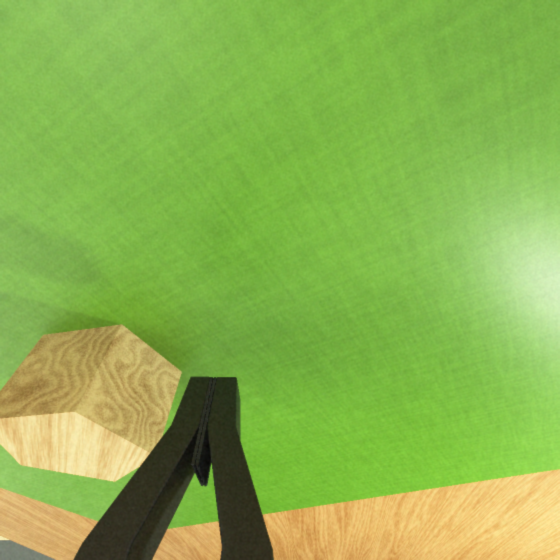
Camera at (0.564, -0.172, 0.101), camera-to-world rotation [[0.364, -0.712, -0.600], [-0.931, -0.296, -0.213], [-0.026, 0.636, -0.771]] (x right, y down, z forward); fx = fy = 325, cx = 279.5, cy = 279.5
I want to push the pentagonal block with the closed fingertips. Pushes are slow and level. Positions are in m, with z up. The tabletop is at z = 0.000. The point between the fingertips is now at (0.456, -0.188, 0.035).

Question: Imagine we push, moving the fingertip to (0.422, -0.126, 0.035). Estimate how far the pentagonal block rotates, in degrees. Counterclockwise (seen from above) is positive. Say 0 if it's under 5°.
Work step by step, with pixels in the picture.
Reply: The push goes from (216, 389) to (40, 399).
In the picture, it goes mostly left.
The center of mass is at (94, 403). Projected to the push's height, it's at (79, 433).
The push's line passes above the center of mass.
Pushing left, above the center of mass, turns it counterclockwise.
Answer: 38

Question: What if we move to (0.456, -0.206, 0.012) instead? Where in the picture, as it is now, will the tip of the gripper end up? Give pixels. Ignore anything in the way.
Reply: (266, 350)
